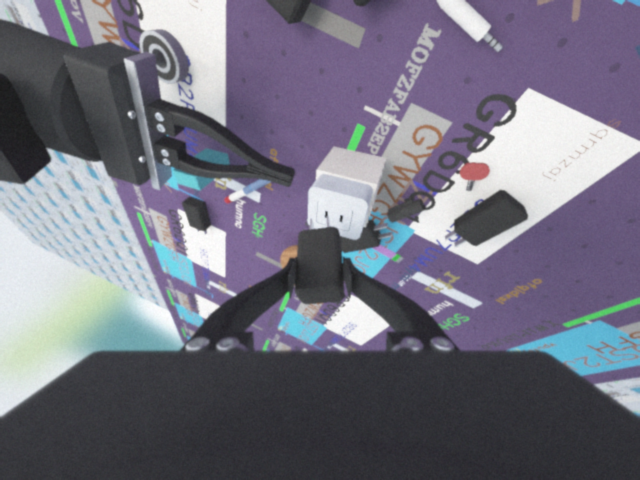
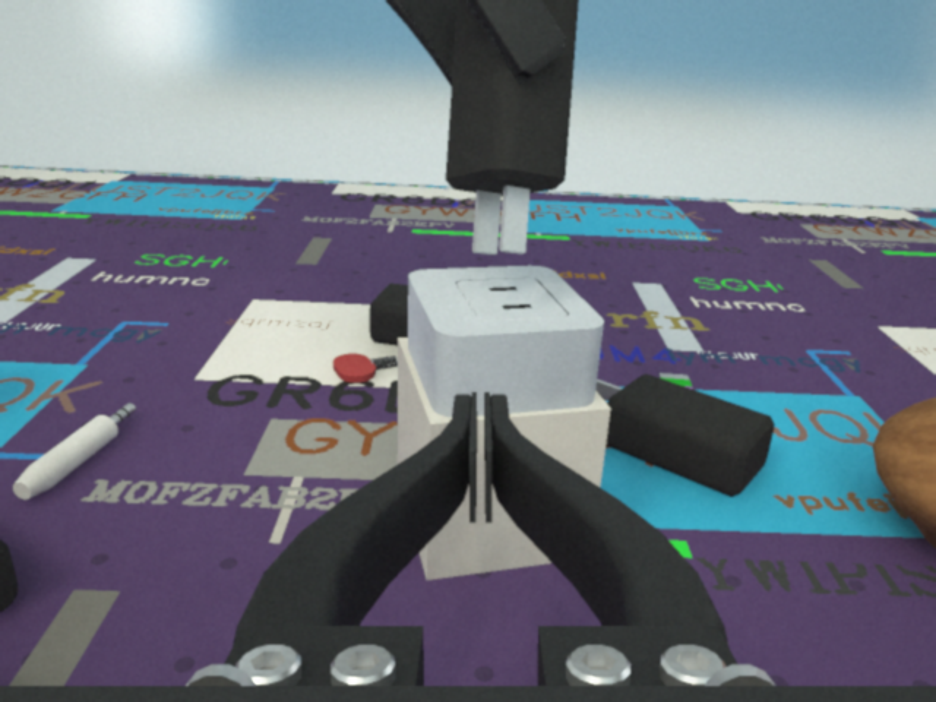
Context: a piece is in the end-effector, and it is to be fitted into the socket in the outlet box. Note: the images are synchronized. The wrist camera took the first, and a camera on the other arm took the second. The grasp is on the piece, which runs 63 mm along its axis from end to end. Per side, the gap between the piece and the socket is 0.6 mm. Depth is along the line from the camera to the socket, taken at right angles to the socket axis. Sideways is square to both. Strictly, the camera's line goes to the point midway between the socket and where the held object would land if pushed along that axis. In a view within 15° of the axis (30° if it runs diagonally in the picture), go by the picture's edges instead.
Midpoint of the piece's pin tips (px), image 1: (320, 219)
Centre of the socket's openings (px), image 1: (333, 216)
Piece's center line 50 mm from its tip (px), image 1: (320, 278)
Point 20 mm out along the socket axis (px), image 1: (325, 232)
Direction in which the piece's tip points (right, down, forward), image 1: [0.00, -0.79, 0.61]
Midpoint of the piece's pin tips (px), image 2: (498, 253)
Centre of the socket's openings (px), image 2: (509, 297)
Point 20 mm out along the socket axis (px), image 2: (514, 221)
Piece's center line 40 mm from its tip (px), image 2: (510, 84)
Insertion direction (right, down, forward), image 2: [-0.05, 0.91, 0.41]
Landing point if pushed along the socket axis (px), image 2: (494, 308)
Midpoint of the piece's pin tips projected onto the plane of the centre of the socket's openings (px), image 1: (326, 208)

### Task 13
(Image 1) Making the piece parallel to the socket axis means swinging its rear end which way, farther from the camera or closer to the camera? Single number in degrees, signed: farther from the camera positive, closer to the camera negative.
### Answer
-1

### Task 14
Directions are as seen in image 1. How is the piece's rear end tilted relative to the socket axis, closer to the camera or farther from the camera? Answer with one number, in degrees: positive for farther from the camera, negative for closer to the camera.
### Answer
1

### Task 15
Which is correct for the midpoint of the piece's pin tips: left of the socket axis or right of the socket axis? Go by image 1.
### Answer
Left

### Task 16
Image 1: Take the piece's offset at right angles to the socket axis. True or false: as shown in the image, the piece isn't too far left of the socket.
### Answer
False

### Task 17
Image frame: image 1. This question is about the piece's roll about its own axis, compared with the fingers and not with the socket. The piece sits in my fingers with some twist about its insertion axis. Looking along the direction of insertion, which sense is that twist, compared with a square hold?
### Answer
Counterclockwise

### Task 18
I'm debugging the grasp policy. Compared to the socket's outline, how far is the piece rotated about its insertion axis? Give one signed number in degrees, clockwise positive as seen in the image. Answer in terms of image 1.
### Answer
-15°

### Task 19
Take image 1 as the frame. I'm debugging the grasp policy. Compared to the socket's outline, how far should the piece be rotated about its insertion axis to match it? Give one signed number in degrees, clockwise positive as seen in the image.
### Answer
15°

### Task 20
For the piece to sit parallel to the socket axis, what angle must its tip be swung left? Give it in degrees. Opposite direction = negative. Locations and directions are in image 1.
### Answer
-21

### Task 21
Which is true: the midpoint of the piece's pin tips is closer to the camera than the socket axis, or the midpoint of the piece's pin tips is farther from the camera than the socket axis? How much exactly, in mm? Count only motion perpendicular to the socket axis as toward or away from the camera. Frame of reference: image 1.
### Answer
Closer, 3.8 mm

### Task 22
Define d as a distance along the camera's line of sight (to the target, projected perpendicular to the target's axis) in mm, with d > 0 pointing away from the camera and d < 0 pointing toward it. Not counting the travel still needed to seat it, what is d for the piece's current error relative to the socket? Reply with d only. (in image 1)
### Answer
-3.8

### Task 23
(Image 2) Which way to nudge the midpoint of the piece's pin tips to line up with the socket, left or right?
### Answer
Right

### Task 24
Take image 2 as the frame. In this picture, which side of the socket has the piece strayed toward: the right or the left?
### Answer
It has strayed toward the left.

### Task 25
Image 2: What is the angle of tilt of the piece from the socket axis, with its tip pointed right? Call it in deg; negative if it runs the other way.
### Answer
-1
